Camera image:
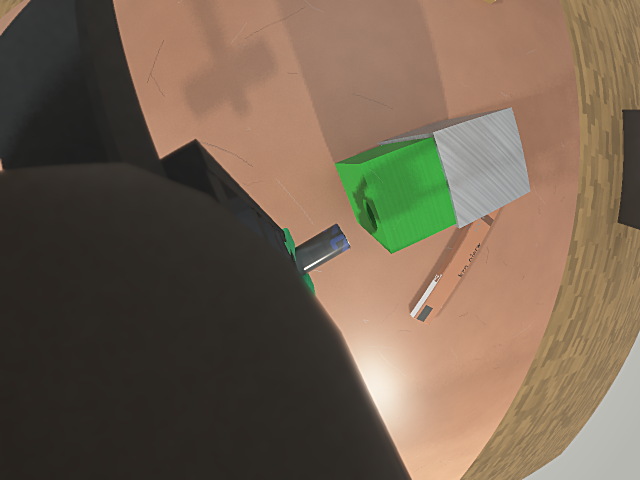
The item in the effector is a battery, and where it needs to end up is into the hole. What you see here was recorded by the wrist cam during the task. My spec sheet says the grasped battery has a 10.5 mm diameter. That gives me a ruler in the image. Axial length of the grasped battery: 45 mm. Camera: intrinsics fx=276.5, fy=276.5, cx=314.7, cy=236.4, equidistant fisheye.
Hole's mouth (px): [369, 215]
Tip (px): [344, 235]
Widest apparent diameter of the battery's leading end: 27 px
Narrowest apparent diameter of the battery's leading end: 1 px
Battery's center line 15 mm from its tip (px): [308, 255]
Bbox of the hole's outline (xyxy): [363, 201, 376, 228]
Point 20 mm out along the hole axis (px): [321, 235]
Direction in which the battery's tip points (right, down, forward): [0.86, -0.51, -0.05]
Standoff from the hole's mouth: 12.4 mm
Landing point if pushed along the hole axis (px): [374, 222]
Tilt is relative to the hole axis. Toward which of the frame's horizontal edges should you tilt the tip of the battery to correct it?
Toward the bottom edge
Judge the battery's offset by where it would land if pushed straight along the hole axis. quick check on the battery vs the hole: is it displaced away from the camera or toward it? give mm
toward the camera, 3.3 mm
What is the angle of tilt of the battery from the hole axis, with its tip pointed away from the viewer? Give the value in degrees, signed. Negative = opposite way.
-2
